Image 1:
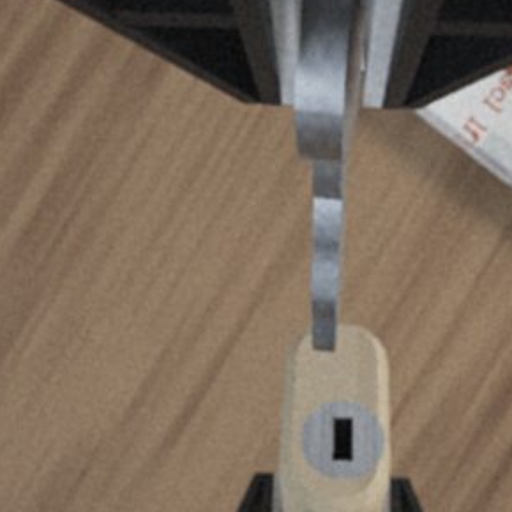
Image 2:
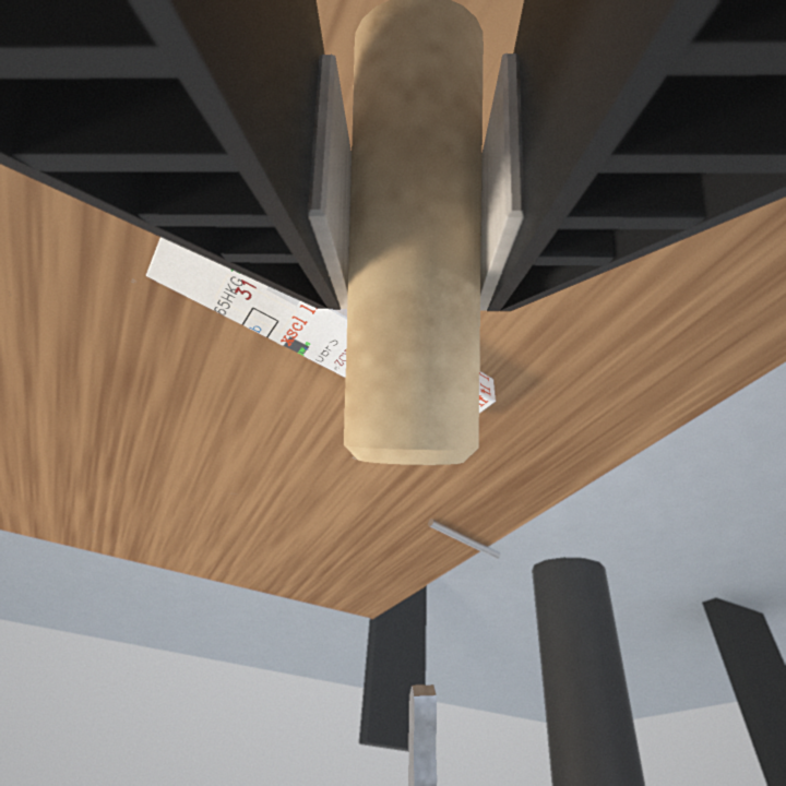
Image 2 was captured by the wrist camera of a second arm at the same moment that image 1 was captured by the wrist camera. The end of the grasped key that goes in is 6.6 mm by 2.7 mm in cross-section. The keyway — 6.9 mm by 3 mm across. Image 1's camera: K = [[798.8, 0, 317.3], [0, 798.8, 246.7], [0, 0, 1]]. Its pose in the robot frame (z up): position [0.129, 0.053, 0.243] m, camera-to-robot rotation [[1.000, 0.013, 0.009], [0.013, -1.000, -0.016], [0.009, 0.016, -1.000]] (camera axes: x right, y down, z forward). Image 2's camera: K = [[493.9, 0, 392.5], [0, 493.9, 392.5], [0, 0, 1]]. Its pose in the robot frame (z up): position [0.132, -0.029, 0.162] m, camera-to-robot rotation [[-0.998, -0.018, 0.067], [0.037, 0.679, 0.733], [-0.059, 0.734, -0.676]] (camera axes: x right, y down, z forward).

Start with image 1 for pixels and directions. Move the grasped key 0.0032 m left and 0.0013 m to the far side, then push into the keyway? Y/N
No. That move goes the wrong way. Swing the grasped key's back end 7° to the near side, pivoting on its leading end. Roll it 6° counterclockwise, as seen from its back end. Shift the grasped key 0.0032 m right and 0.0013 m to the far side. Then slide it straight in.
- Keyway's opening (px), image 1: [342, 438]
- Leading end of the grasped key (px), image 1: [324, 345]
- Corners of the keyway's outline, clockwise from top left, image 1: [333, 417], [353, 417], [353, 461], [332, 460]
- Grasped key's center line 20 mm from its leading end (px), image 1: [329, 220]
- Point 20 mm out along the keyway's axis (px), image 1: [349, 370]
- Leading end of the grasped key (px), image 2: [424, 690]
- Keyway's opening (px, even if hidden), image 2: [401, 458]
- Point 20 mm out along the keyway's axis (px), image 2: [398, 619]
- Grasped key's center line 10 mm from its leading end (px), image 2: [422, 768]
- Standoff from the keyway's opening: 0.0278 m
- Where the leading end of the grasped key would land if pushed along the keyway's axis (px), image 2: [428, 459]
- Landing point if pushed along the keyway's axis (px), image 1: [320, 445]
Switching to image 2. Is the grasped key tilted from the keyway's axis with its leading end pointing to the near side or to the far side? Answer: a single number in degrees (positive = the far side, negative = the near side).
-7
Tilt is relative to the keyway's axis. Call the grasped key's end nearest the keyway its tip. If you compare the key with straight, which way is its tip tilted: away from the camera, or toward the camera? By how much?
Toward the camera, 7 degrees
